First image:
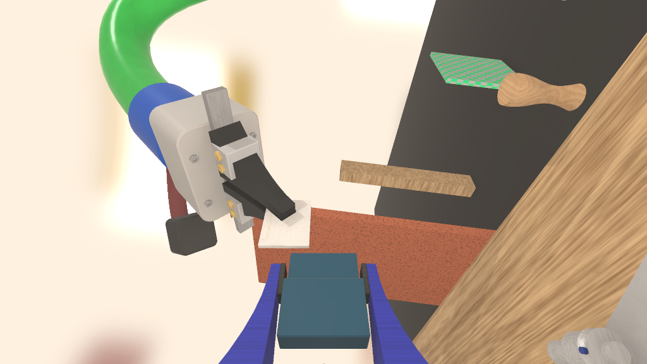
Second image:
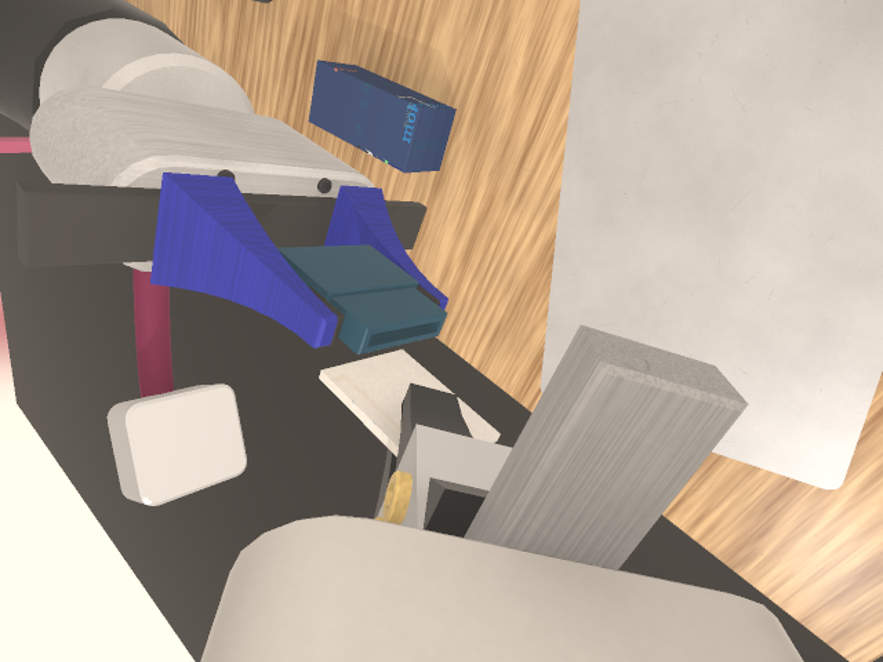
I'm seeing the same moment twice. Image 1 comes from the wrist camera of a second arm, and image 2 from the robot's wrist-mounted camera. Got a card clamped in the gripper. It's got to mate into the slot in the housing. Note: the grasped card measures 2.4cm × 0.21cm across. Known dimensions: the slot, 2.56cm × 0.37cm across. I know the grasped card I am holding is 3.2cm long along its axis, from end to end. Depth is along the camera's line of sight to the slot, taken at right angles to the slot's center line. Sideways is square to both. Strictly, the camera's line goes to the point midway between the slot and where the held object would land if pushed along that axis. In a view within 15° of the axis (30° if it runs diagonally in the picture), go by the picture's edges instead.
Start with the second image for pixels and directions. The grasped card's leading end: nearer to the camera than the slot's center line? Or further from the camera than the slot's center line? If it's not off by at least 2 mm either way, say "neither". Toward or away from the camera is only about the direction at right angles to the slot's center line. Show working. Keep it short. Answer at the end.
The second image: leading end at (362, 362), slot at (406, 333)
The first image: leading end at (283, 247), slot at (323, 257)
Let g be the gap along the axis, d the offset away from the second image's camera, and s the offset downward in the second image
s ≈ 11.9 mm
In the second image it looks -3.3 mm out along the axis: 0.86 g + 0.52 d - 0.03 s = -3.3
In the first image it looks -18.8 mm across the axis (right is positive): 0.81 d - 0.59 s = -18.8
Solving: g = 5.4 mm, d = -14.5 mm
Final answer: Nearer

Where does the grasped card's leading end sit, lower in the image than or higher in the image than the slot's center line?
Lower
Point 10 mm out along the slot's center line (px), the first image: (323, 240)
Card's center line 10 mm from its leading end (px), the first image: (285, 231)
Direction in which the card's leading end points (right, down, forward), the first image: [0.00, 0.62, -0.78]
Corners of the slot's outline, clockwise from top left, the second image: (371, 334), (441, 320), (436, 331), (367, 347)
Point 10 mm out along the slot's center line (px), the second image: (433, 355)
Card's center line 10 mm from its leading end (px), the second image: (391, 388)
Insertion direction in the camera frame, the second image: [-0.68, -0.55, 0.48]
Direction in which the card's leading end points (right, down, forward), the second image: [-0.68, -0.56, 0.48]
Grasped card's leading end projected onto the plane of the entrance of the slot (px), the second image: (348, 348)
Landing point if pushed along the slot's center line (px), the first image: (282, 256)
